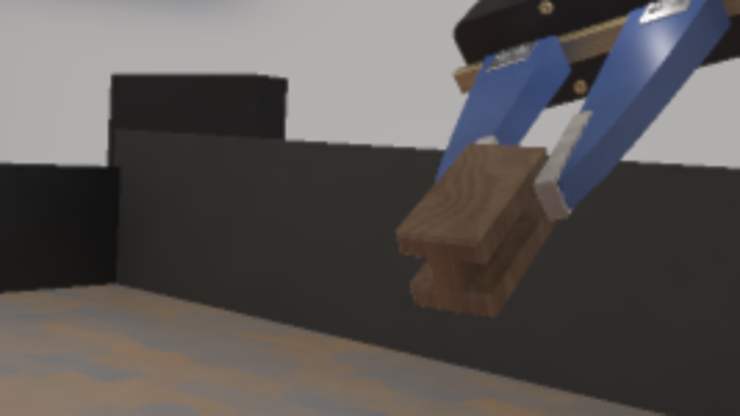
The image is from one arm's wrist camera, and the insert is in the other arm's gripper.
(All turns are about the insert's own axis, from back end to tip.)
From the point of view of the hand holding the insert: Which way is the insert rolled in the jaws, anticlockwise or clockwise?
Anticlockwise
